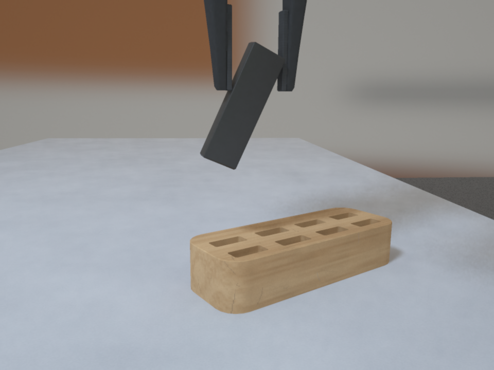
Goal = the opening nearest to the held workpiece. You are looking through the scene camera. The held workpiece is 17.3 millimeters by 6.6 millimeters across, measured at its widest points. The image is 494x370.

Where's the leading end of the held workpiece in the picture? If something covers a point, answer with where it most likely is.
(217, 162)

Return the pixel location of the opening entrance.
(228, 241)

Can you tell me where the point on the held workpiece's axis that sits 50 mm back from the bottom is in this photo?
(263, 60)

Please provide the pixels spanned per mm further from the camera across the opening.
0.7

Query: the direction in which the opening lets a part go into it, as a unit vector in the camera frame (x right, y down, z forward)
[-0.01, 0.98, 0.20]

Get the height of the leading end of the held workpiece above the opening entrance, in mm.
38 mm

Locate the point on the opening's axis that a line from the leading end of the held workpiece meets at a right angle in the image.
(228, 162)

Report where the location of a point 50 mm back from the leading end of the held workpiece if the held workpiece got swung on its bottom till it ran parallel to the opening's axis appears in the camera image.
(216, 49)

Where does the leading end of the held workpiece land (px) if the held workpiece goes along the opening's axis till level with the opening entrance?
(217, 242)

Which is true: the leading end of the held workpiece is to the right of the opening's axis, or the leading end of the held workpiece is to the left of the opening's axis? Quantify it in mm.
Left, 5 mm

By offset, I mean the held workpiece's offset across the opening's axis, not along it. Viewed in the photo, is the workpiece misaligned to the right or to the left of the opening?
Left

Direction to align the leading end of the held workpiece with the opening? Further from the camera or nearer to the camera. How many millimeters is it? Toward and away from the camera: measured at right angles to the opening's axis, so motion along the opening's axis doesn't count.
Further, 1 mm

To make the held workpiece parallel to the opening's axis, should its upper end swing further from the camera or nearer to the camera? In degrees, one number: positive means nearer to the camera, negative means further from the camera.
2.7

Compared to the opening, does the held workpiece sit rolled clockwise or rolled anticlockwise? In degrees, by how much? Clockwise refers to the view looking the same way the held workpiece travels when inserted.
Clockwise, 12.6°

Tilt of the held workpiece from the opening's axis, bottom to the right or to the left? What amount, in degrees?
Left, 24.3°

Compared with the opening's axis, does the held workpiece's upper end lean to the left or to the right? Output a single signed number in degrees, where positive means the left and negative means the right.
-24.3

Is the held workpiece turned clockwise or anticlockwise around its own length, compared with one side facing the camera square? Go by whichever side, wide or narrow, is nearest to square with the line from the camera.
Anticlockwise
